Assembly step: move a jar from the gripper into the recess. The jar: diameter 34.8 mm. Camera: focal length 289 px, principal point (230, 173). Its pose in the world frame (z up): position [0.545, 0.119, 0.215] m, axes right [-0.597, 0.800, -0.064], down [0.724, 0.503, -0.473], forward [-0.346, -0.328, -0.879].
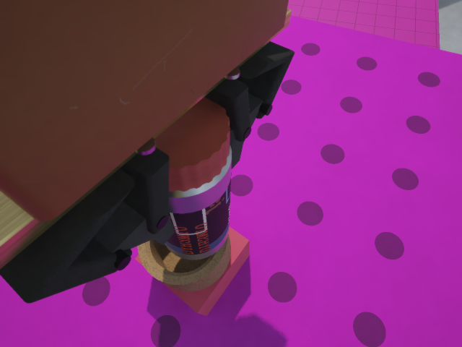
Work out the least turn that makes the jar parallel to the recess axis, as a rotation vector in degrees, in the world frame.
[0, 8, 0]
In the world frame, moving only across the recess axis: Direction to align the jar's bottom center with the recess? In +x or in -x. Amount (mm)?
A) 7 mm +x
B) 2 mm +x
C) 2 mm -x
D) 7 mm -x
A
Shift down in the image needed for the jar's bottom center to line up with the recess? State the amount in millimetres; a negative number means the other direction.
3
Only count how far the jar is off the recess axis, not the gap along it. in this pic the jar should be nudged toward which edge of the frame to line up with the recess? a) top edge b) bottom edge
b
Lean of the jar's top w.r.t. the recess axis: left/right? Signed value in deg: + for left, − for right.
-5
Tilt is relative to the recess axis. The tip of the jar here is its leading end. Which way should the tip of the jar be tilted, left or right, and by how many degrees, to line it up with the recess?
Right, 5 degrees
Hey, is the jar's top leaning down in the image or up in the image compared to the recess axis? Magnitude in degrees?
Up, 6°
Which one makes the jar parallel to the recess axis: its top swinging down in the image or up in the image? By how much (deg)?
Down, 6°
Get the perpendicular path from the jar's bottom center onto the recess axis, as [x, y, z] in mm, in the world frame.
[7.2, -4.0, 0.0]
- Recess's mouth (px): (182, 236)
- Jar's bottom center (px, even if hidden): (195, 228)
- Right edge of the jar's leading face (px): (225, 228)
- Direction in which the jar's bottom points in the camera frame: [-0.02, 0.57, 0.82]
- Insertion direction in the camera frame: [0.06, 0.47, 0.88]
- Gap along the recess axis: 4 mm
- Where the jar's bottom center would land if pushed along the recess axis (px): (196, 230)
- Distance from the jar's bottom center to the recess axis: 8 mm
